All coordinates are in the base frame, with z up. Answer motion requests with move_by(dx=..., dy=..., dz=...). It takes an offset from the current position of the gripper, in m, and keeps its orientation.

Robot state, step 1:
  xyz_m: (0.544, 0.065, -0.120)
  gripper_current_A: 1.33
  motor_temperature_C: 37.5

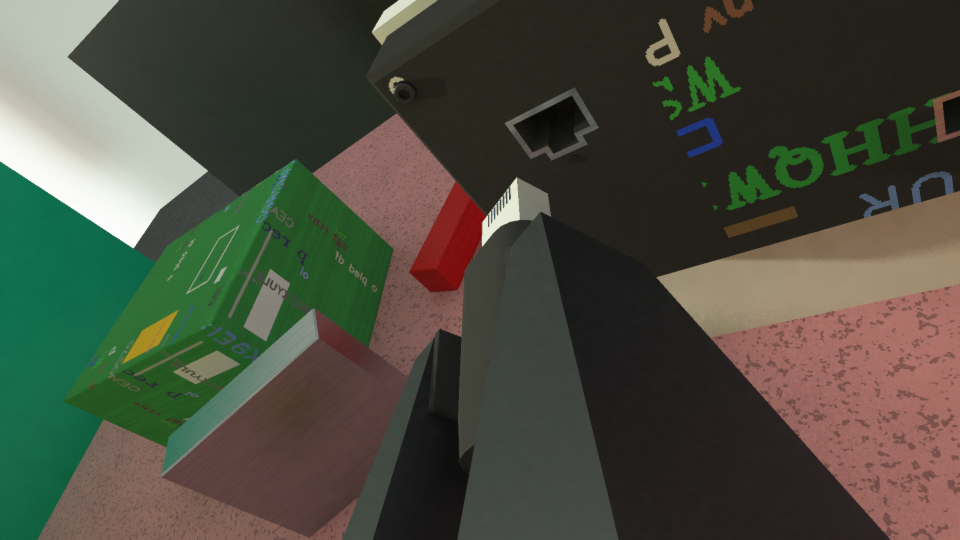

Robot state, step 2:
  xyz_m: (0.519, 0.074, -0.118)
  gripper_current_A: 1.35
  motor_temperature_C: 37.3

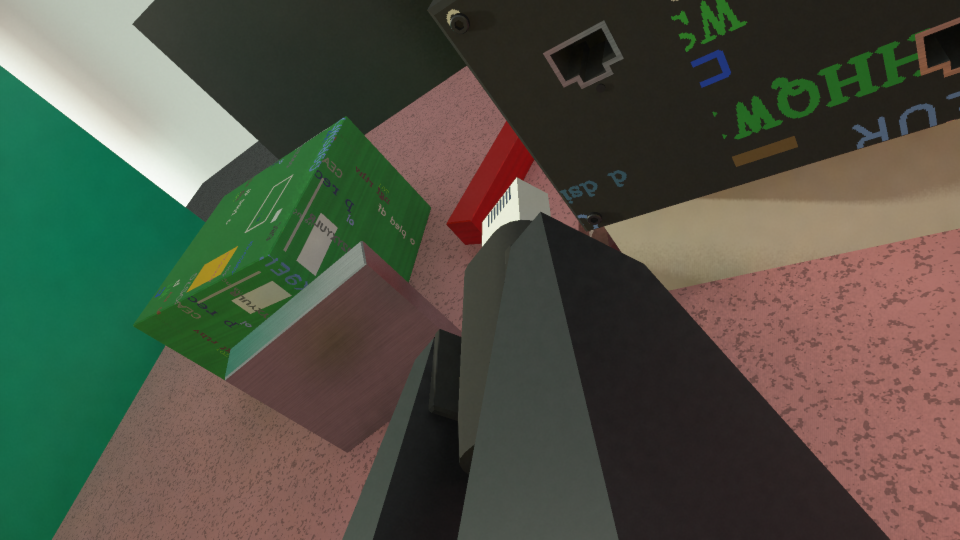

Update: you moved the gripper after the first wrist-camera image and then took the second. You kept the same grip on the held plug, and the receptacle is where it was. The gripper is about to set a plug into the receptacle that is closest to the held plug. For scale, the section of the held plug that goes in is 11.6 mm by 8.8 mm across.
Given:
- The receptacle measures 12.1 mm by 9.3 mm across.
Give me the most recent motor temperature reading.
37.3 C
